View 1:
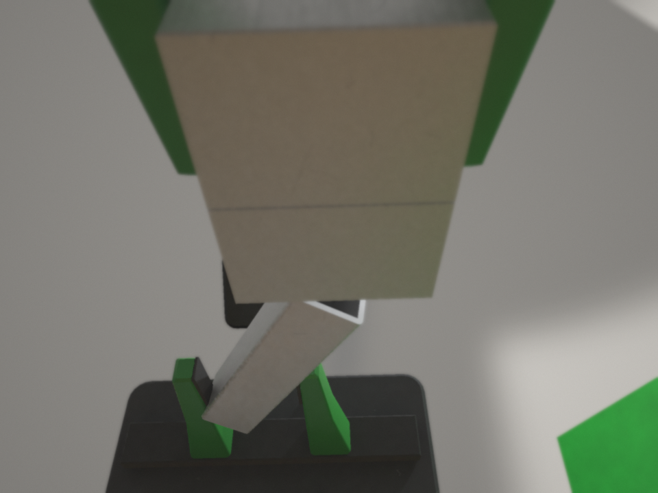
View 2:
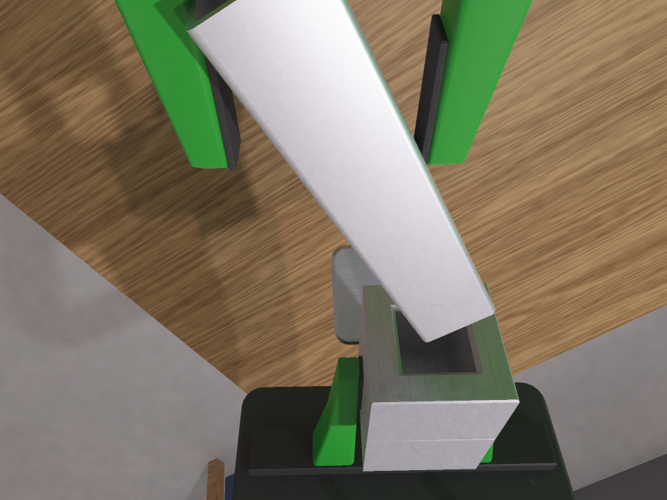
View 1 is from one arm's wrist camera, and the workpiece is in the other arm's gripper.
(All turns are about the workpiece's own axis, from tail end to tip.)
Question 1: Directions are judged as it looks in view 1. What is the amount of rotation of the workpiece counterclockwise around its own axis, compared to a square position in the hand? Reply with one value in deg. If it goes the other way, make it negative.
-11
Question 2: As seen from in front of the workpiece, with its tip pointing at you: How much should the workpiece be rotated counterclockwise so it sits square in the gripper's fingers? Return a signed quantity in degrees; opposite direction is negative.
+11
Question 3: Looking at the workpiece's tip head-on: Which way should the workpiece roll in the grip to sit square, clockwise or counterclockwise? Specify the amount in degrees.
11 degrees counterclockwise
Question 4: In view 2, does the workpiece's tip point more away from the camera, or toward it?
away
